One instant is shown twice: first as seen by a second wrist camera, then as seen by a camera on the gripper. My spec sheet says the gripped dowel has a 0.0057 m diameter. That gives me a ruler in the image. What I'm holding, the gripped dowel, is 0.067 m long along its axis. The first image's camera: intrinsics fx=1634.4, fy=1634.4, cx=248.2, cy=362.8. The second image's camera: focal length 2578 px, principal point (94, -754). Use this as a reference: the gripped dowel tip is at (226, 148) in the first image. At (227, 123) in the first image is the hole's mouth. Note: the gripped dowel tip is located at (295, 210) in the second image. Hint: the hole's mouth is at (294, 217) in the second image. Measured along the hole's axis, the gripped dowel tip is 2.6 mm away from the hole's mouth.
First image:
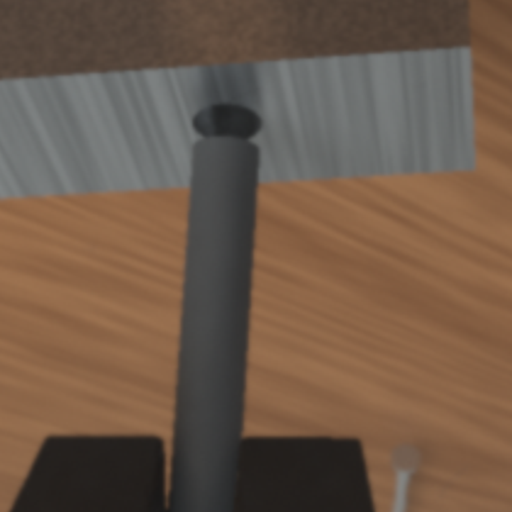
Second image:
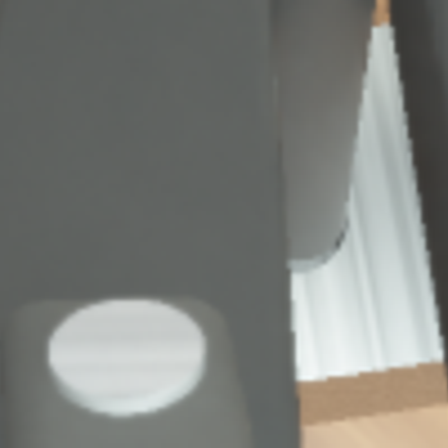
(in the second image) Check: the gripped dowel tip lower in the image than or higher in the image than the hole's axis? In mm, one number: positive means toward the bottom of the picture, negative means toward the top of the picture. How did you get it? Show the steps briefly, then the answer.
Leading end at (295, 210), hole at (294, 217)
Gap along the axis ≈ 2.6 mm
Pushed straight in, it lands at (294, 219)
Its miss has a component of 1.7 px toward the bottom of the picture
Scale that way ≈ 18.33 px/mm
Offset = 1.7 / 18.33 = 0.1 mm
Answer: 0.1
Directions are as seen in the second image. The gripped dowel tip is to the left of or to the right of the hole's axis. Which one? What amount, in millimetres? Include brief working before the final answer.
Leading end at (295, 210), hole at (294, 217)
Gap along the axis ≈ 2.6 mm
Pushed straight in, it lands at (294, 219)
Its miss has a component of 0.1 px to the right
Scale that way ≈ 17.47 px/mm
Offset = 0.1 / 17.47 = 0.0 mm
Answer: 0.0 mm
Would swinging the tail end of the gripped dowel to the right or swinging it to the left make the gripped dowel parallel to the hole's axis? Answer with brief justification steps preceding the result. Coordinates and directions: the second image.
Leading end at (295, 210)
20 mm back along its center line: (312, 49)
If it were straight, that would be at (298, 131)
The difference has a component of 16.9 px to the right
At about 19.91 px/mm, that's 16.9 / 19.91 = 0.8 mm
Its tail end leans asin(0.8 / 20) = 2° that way, so its leading end points to the left
Answer: left
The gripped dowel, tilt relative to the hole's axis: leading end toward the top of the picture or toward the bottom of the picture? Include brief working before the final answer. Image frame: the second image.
Leading end at (295, 210)
20 mm back along its center line: (312, 49)
If it were straight, that would be at (298, 131)
The difference has a component of 83.2 px toward the top of the picture
At about 20.37 px/mm, that's 83.2 / 20.37 = 4.1 mm
Its tail end leans asin(4.1 / 20) = 12° that way, so its leading end points toward the bottom of the picture
Answer: down
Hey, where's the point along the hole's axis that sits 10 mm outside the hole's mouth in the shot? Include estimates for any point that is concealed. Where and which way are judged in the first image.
(224, 225)
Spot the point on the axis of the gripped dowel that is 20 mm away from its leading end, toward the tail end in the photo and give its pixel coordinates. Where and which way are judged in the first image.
(211, 378)
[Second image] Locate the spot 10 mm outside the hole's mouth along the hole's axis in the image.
(296, 181)
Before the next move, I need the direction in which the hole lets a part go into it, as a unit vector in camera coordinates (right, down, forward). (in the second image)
[0.06, 0.52, 0.85]
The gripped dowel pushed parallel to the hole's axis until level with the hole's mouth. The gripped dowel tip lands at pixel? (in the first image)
(227, 123)
